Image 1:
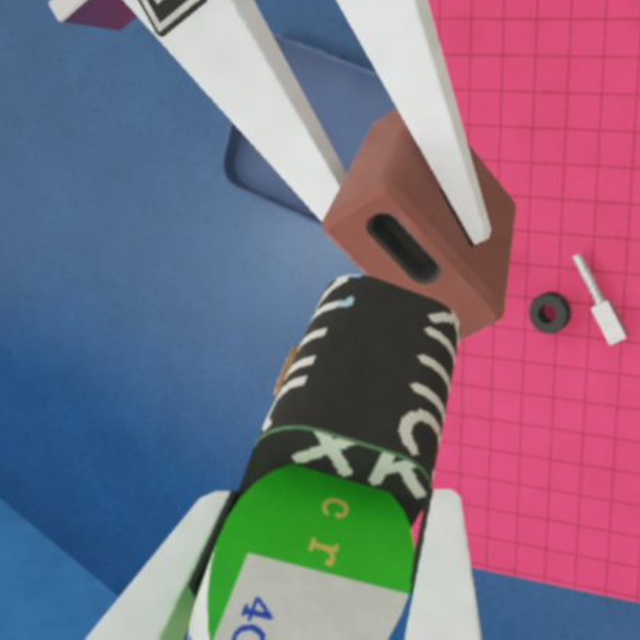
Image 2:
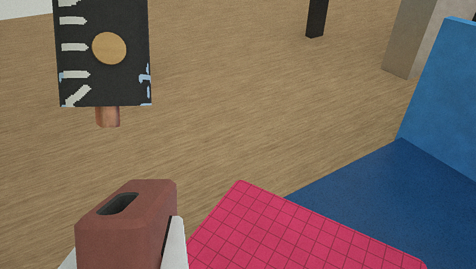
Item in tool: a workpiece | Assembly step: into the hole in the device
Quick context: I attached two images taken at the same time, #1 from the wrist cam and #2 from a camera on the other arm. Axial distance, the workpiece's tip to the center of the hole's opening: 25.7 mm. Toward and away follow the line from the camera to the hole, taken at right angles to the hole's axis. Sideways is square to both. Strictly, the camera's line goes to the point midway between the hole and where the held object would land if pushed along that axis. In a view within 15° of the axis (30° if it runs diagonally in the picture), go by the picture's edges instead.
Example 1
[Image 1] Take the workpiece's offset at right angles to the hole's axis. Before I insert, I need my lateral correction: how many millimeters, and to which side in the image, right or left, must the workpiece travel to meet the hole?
1.4 mm, left

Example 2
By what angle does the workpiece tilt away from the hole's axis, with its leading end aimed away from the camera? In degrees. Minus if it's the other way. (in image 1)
0

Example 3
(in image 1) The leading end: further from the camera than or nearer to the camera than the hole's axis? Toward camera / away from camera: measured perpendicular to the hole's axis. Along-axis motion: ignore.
Nearer

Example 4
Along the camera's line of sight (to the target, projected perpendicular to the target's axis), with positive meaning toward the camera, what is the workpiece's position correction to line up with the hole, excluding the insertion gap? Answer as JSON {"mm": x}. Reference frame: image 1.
{"mm": -2.0}

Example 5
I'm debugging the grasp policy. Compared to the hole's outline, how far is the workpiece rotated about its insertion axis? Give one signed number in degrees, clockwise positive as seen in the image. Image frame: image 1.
-31°

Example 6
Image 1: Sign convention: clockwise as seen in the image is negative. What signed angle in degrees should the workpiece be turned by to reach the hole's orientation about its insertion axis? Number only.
-31

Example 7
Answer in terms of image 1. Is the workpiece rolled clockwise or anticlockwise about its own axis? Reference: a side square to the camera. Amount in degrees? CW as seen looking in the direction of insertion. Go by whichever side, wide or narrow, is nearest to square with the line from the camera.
5 degrees clockwise

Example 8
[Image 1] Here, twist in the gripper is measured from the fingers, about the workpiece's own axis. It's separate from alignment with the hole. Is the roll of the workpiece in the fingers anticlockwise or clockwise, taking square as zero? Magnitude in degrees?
27 degrees clockwise
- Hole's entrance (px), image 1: (404, 249)
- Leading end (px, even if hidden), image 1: (390, 316)
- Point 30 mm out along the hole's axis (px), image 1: (376, 335)
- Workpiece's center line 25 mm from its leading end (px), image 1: (361, 408)
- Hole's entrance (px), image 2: (119, 202)
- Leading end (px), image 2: (107, 125)
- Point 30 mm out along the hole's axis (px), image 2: (114, 111)
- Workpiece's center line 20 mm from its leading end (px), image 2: (103, 61)
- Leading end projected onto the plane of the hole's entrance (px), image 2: (111, 202)
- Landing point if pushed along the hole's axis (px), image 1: (412, 244)

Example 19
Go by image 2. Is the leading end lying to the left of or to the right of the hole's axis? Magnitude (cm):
0.23 cm left
